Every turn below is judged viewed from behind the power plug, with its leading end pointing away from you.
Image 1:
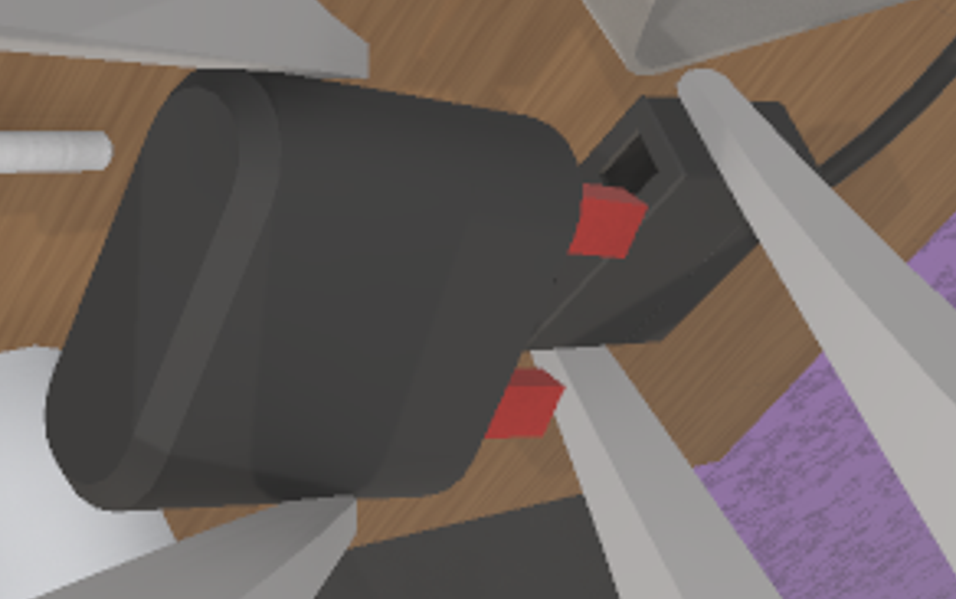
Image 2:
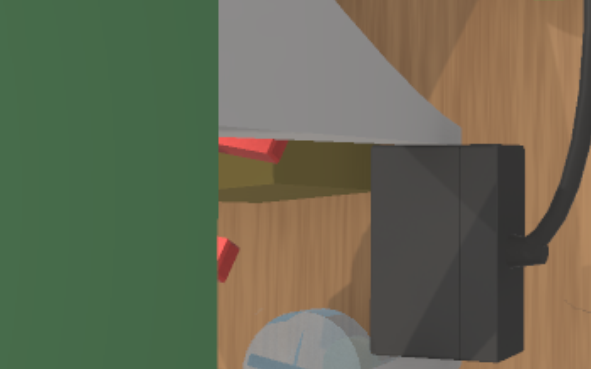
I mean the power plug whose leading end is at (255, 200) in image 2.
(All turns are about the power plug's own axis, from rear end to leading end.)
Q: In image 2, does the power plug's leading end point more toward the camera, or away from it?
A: toward
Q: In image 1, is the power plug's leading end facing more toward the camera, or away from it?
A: away
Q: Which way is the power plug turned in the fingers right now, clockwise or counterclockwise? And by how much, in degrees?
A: clockwise, 24.8°
